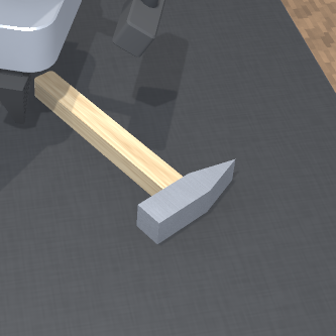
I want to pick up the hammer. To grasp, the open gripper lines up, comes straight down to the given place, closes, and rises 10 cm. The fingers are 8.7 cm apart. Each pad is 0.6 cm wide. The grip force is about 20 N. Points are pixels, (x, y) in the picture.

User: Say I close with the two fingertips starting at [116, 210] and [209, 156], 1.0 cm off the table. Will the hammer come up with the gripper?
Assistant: Yes
